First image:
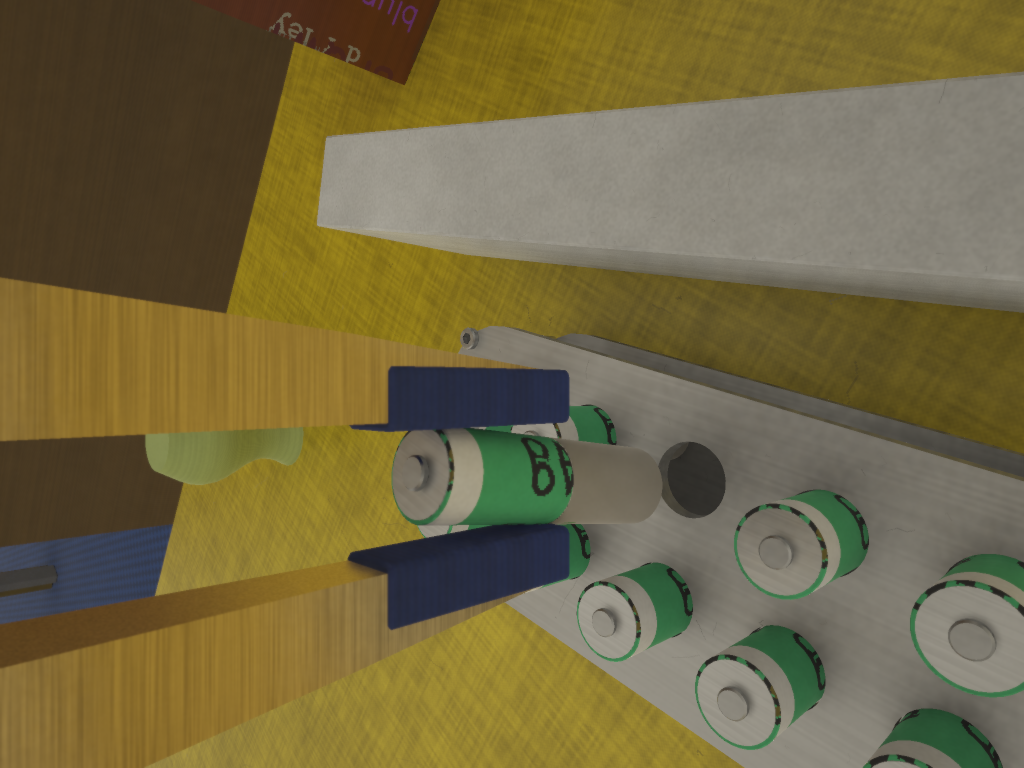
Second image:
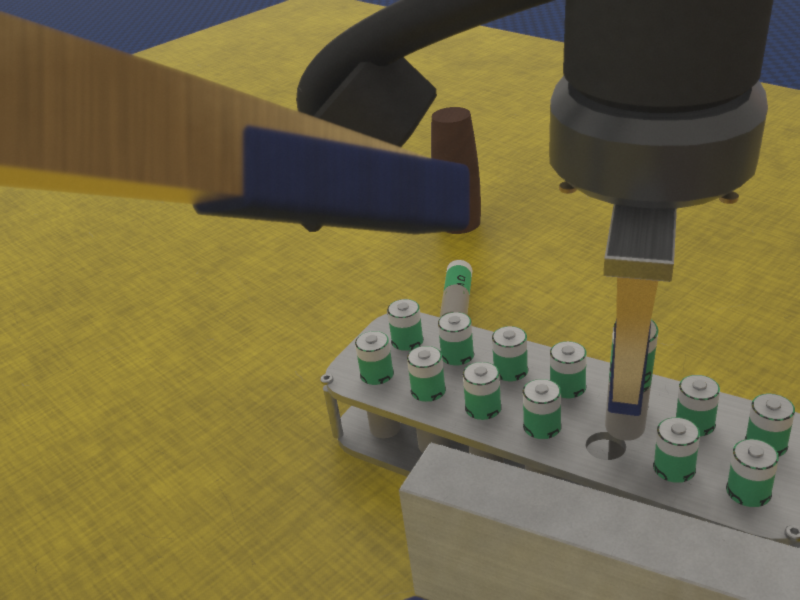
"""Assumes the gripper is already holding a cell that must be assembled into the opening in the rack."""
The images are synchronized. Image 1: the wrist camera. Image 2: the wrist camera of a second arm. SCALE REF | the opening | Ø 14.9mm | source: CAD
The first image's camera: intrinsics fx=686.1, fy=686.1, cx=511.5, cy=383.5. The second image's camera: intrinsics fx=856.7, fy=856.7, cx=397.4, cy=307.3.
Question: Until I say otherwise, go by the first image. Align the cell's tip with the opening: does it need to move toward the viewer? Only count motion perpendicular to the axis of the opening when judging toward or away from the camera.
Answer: yes
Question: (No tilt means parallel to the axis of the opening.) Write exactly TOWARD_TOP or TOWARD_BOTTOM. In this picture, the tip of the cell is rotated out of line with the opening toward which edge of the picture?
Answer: TOWARD_BOTTOM
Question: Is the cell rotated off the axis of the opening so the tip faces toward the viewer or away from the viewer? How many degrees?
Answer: 0°
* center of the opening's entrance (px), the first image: (690,479)
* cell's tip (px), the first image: (631,485)
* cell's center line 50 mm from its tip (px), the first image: (419,473)
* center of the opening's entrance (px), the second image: (605,445)
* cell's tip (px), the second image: (624,425)
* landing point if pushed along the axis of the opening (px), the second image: (623,446)
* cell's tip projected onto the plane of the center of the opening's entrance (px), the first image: (661,479)
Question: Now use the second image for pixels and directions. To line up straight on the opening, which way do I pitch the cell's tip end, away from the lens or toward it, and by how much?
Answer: Toward the lens, 7°
